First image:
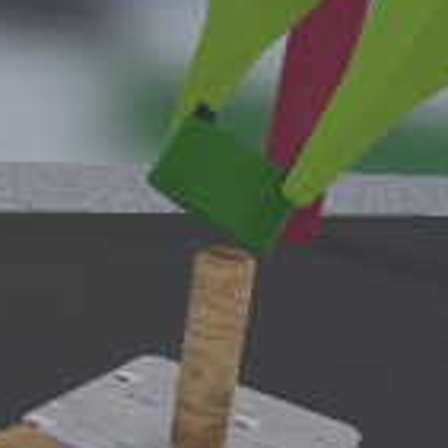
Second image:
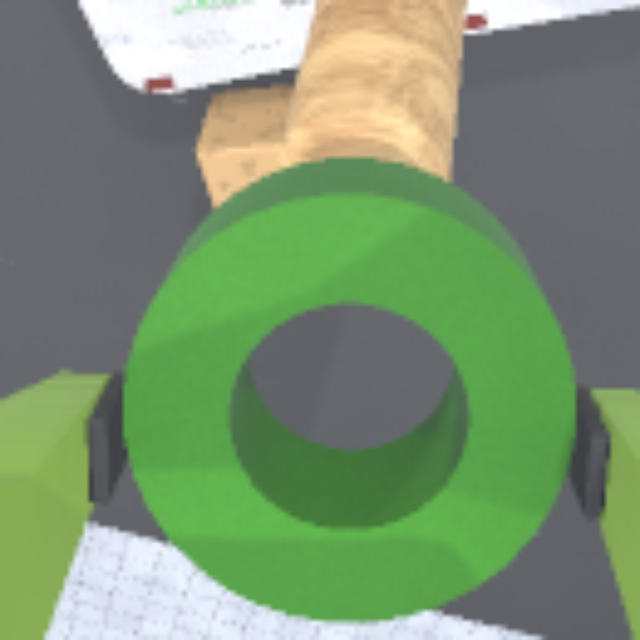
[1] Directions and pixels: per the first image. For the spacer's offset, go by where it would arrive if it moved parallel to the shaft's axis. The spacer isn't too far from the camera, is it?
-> No, it isn't.

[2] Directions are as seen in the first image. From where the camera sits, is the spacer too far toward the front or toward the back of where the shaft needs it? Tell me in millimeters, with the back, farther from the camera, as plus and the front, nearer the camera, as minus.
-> -9 mm

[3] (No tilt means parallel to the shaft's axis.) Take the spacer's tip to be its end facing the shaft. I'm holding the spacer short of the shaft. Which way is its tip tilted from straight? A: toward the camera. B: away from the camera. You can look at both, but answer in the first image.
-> A

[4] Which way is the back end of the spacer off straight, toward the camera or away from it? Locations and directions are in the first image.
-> Away from the camera, by 19°.

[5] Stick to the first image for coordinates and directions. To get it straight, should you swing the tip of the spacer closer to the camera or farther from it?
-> farther

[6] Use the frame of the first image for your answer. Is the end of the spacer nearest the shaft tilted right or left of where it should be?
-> left

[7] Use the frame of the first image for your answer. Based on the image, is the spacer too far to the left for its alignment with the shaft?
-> Yes

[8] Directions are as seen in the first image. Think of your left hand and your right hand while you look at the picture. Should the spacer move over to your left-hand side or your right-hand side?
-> It should move over to the right-hand side.

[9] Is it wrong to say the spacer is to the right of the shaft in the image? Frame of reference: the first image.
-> Yes
